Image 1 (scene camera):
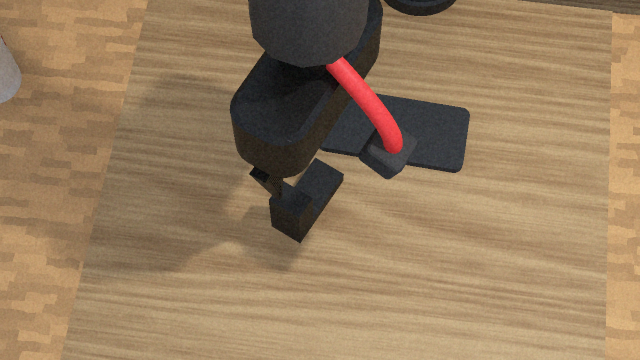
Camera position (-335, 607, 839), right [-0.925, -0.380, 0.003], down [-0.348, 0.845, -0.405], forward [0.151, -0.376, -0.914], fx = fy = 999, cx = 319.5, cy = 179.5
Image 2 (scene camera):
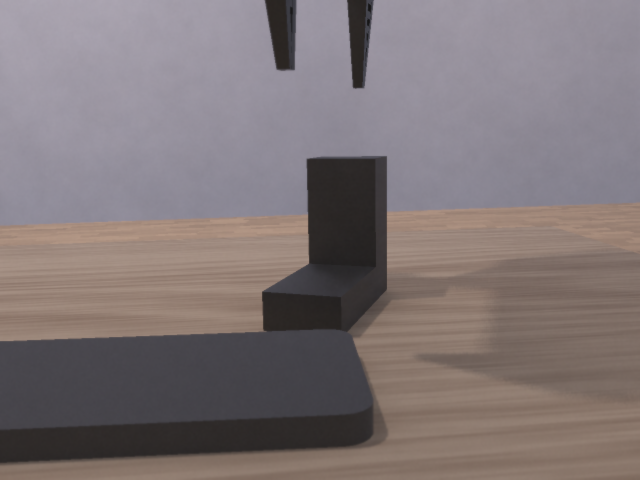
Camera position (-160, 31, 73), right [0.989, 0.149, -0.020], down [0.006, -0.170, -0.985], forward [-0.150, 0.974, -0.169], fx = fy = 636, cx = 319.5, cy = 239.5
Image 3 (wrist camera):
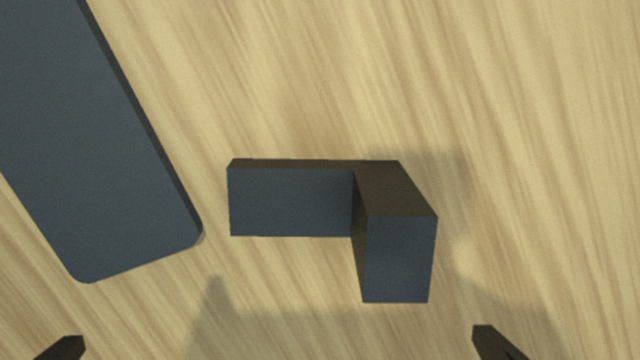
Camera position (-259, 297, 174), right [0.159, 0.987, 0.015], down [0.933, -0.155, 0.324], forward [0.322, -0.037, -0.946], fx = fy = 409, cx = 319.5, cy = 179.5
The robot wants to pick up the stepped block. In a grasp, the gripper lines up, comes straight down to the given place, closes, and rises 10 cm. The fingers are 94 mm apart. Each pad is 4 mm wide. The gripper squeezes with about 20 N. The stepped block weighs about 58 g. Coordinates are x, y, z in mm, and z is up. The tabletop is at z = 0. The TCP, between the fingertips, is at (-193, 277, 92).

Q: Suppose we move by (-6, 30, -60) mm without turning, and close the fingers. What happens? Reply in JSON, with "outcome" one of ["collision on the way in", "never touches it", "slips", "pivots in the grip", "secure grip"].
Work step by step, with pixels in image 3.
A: Open fingertips: (241, 206) and (492, 200)
Their height above the table: 32 mm
Way in: clear.
The fingers overlap it by 30 mm from their tips.
Width at the pads: 20 mm
Once gripped, the pads press on it head-on.
Weight: about 58 g
Center of mass: (346, 211), 16 mm horizontally from the middle of where it's gripped
The pads can hold that.
Answer: {"outcome": "secure grip"}

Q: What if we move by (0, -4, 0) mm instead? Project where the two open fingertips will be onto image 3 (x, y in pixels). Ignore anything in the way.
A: (69, 344) and (456, 334)
